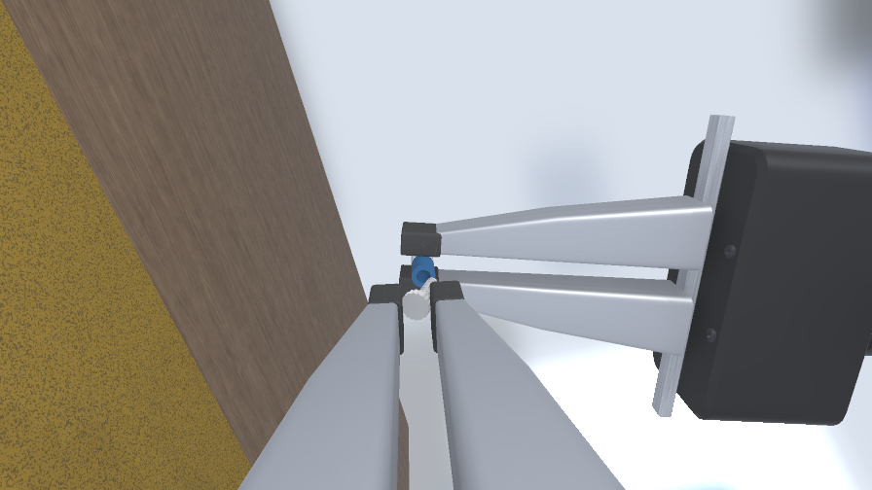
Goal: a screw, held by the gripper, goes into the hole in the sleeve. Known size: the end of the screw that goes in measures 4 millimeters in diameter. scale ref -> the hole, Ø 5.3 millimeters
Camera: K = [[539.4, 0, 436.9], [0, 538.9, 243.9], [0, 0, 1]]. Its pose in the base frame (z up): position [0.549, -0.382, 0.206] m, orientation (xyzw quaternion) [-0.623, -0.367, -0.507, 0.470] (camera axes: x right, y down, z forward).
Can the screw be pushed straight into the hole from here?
Not yet. Swing the screw's back end 18° right, pivoting on its tip. Shift the screw 3.0 mm left and 2.0 mm away from the camera. Then guide it straight in.
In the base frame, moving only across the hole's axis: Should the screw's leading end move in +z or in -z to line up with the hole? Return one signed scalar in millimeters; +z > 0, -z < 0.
-3.2
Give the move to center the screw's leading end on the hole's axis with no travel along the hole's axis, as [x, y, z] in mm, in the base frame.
[1.6, -0.1, -3.2]
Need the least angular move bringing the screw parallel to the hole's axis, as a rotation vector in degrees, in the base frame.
[-18, 0, 2]
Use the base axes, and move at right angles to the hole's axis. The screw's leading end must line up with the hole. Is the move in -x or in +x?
+x
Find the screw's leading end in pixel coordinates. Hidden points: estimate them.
x=432, y=282
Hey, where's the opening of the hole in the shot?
x=423, y=276
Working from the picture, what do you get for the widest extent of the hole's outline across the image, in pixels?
14
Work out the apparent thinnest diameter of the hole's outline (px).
13
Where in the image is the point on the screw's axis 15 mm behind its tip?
x=419, y=299
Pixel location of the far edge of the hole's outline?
x=424, y=283
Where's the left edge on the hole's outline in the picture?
x=416, y=277
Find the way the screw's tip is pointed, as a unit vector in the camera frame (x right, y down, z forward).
[0.26, -0.31, 0.91]
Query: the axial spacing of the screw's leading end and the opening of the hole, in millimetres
12.4
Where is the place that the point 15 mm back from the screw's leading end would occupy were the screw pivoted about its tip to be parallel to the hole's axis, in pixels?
x=434, y=298
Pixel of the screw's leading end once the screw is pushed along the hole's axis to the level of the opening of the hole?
x=431, y=270
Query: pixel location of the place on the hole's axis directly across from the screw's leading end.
x=424, y=288
